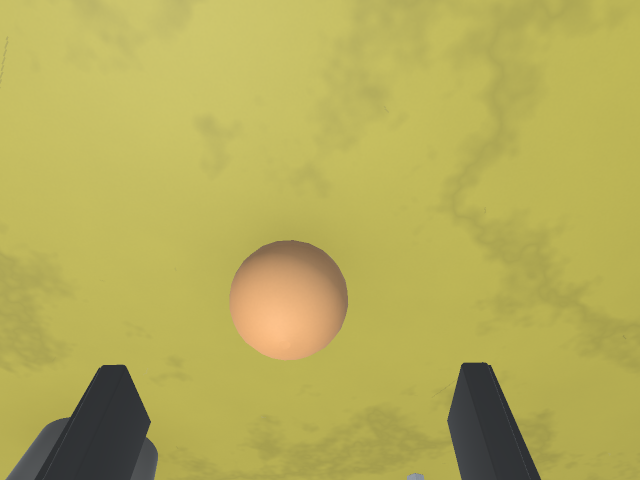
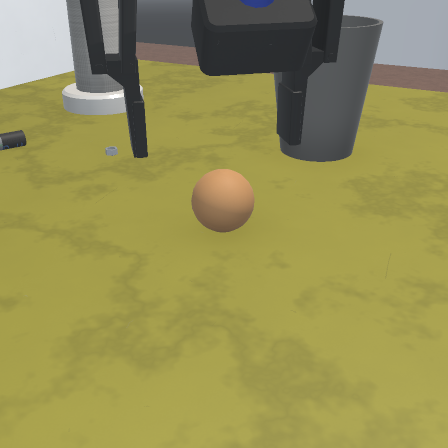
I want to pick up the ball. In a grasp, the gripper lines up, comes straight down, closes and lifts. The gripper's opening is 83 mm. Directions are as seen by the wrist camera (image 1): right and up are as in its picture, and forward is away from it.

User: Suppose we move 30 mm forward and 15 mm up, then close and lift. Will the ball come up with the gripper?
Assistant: Yes
